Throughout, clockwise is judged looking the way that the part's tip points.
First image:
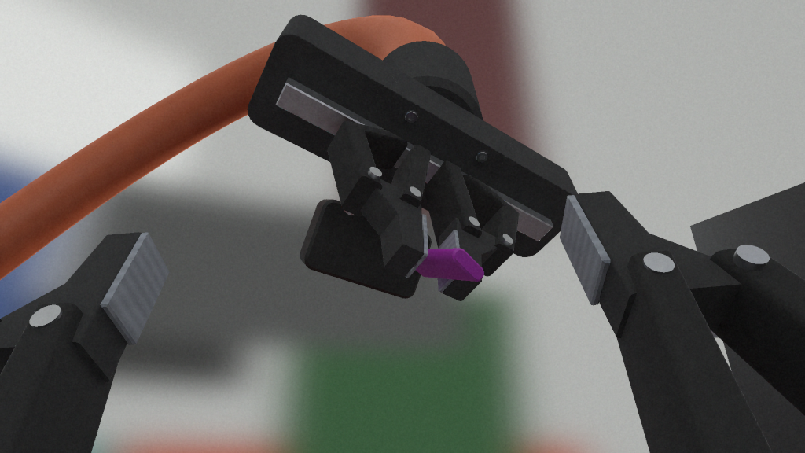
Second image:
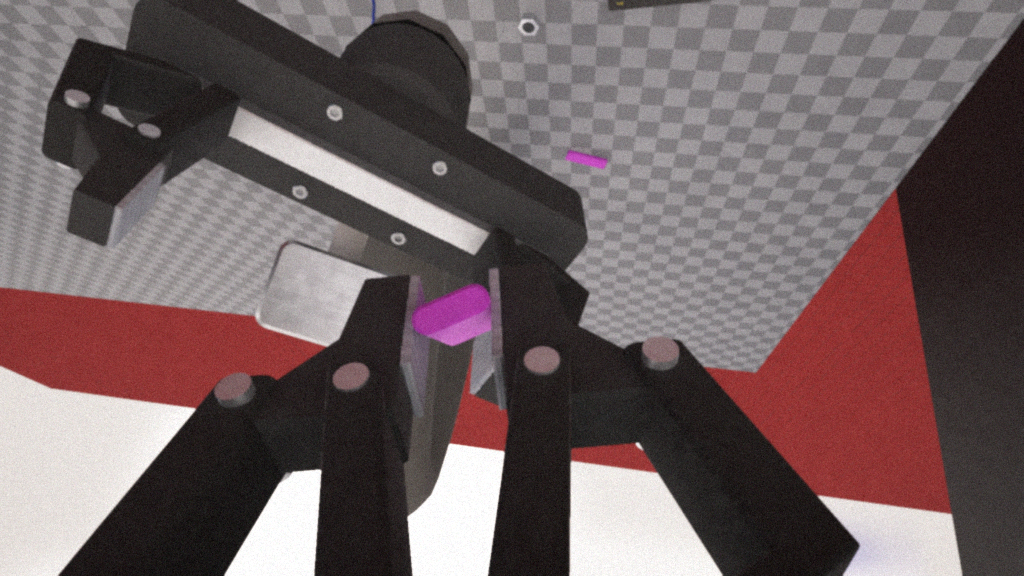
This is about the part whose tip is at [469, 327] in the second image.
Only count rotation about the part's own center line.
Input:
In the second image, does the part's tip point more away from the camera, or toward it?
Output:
away
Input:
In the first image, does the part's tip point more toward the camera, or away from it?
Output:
toward
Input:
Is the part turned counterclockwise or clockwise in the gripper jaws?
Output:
counterclockwise
